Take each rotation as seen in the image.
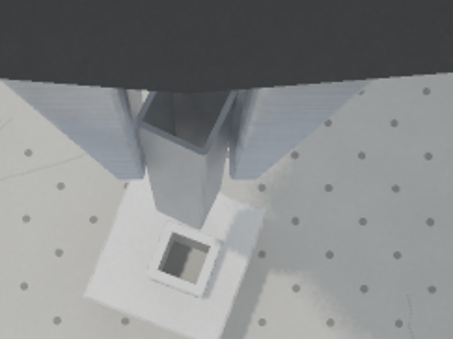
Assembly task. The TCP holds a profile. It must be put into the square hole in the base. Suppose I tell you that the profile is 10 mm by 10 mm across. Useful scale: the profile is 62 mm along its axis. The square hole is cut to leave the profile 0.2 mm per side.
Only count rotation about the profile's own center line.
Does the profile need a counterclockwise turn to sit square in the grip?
Yes

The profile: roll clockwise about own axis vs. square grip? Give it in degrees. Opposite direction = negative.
25
